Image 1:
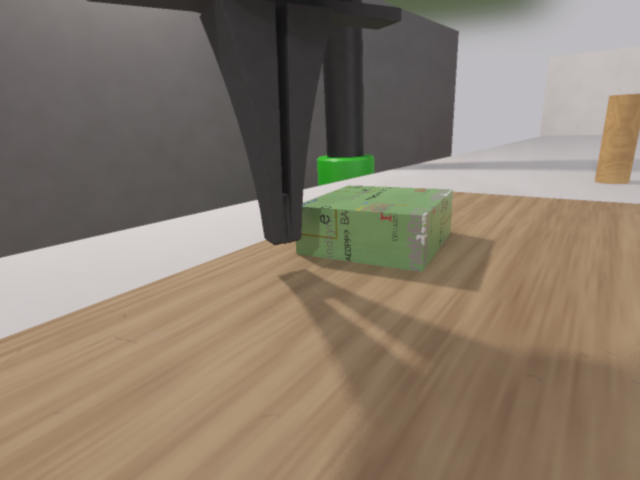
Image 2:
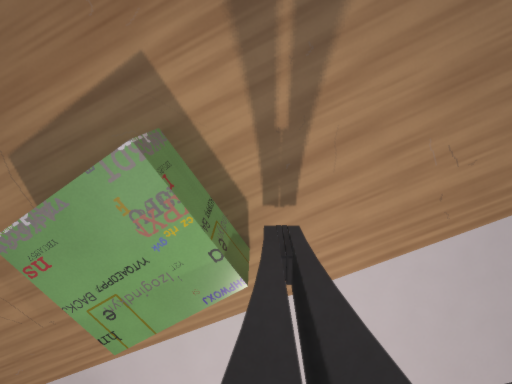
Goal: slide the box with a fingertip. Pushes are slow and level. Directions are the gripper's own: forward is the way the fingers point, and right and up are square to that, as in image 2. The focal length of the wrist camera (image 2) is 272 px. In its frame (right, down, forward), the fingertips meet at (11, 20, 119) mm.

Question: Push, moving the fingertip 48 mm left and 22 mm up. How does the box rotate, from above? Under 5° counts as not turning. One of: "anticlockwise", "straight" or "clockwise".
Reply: anticlockwise

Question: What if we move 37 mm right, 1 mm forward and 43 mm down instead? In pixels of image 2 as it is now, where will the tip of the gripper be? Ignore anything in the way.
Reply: (352, 310)
